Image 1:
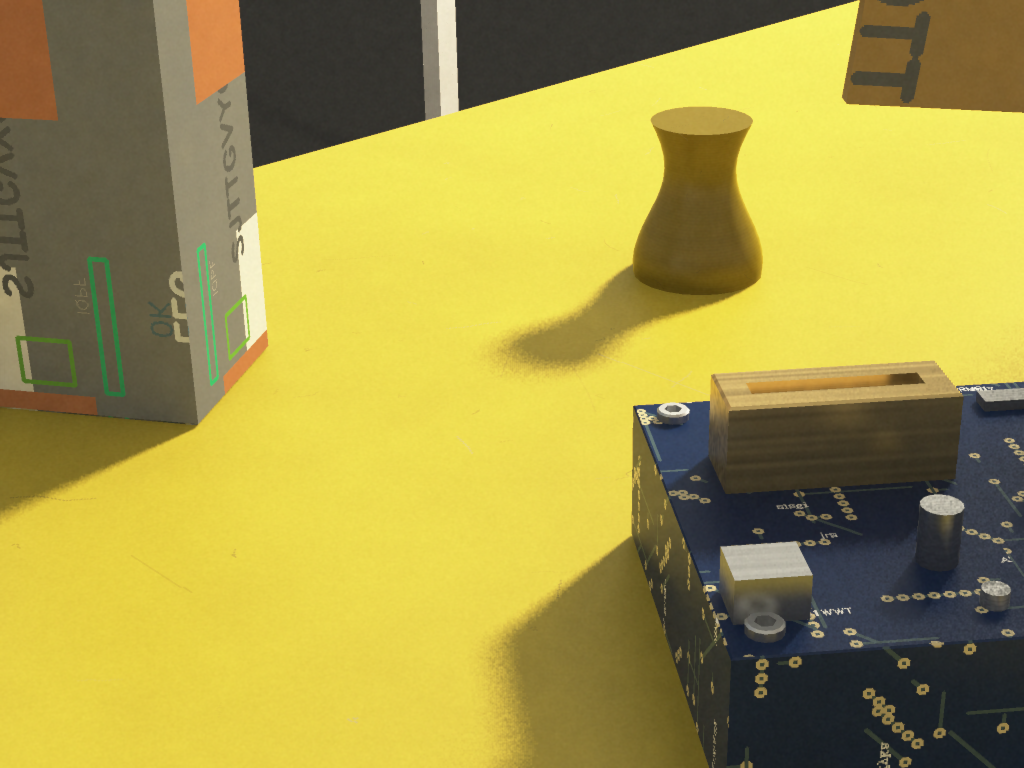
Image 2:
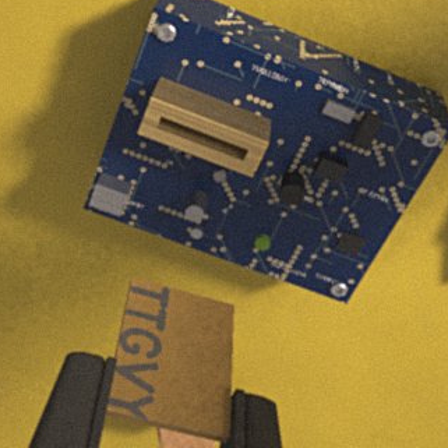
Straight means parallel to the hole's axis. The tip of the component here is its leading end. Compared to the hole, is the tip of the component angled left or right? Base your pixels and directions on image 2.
Left.
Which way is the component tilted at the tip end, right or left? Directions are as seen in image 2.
Left
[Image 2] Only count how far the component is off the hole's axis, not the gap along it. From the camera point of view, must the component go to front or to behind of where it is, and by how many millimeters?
To front, 14 mm
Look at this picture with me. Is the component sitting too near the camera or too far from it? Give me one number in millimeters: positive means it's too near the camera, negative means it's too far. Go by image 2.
-14 mm
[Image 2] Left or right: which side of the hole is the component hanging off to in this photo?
right
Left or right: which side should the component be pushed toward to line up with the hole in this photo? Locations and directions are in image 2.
left
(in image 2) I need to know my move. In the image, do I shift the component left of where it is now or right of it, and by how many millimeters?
Left of it, 4 mm
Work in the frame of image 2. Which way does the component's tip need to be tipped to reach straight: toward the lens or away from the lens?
Away from the lens, by 5°.
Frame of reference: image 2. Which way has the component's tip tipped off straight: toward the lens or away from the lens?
Toward the lens, by 5°.
